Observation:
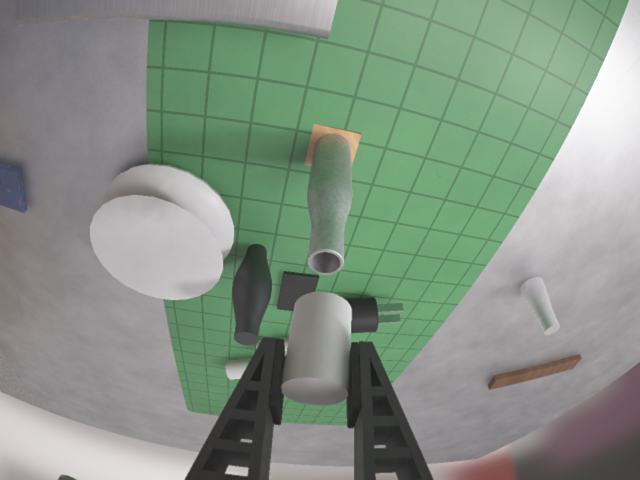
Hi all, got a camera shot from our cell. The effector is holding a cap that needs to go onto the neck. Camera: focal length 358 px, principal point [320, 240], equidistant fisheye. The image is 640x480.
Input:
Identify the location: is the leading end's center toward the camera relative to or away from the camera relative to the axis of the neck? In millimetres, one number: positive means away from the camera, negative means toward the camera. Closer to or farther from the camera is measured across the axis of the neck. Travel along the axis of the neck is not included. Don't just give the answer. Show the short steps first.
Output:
Leading end at [322, 309], neck at [325, 262]
Gap along the axis ≈ 10.9 mm
Pushed straight on, it lands at [324, 282]
Its miss has a component of 19.8 px away from the camera
Scale that way ≈ 2.23 px/mm
Offset = 19.8 / 2.23 = 8.9 mm
=> +8.9

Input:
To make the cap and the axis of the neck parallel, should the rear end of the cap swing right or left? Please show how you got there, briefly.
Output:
Leading end at [322, 309]
20 mm back along its center line: [316, 368]
If it were straight, that would be at [319, 368]
The difference has a component of 2.4 px left
At about 3.81 px/mm, that's 2.4 / 3.81 = 0.6 mm
Its rear end leans asin(0.6 / 20) = 2° that way, so its leading end points right
=> Right

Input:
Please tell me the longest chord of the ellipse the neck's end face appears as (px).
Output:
36

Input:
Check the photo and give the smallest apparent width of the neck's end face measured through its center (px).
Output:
26

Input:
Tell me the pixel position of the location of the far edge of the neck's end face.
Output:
[324, 275]

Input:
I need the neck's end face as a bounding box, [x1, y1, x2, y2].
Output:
[307, 249, 343, 275]

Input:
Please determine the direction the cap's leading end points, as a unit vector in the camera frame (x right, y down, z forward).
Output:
[0.09, -0.65, 0.75]

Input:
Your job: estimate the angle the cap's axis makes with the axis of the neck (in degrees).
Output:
2
